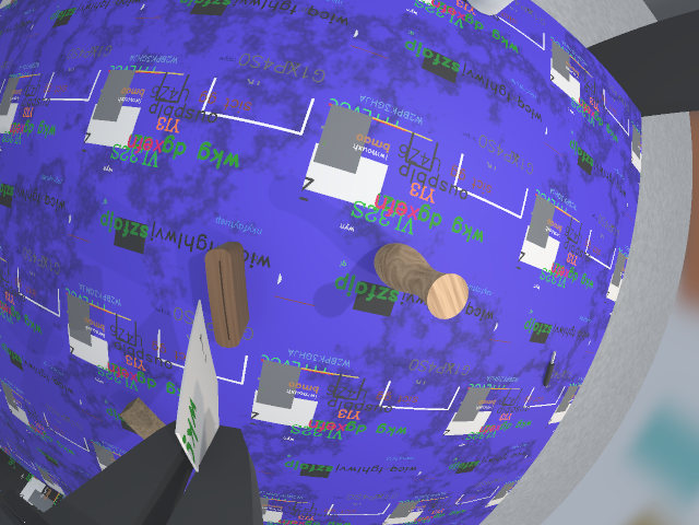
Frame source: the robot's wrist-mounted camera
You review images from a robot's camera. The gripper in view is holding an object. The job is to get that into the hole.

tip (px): (208, 344)
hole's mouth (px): (223, 302)
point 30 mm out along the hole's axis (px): (210, 319)
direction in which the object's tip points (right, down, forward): [-0.37, -0.28, 0.88]
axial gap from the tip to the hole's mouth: 38.2 mm
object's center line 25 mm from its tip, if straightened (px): (194, 368)
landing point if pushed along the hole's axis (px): (224, 318)
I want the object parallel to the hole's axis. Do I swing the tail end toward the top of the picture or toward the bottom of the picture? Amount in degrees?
6° up
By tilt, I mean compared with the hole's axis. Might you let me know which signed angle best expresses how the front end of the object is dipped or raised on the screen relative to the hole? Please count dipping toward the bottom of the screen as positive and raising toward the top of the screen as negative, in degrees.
-6°
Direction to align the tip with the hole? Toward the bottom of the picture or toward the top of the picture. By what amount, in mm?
11.7 mm up
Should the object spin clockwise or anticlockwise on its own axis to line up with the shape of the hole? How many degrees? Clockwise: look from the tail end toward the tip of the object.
1° anticlockwise
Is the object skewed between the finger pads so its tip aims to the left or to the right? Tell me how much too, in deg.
22° left
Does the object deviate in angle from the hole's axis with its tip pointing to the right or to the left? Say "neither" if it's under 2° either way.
left
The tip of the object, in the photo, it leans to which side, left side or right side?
left
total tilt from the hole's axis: 14°
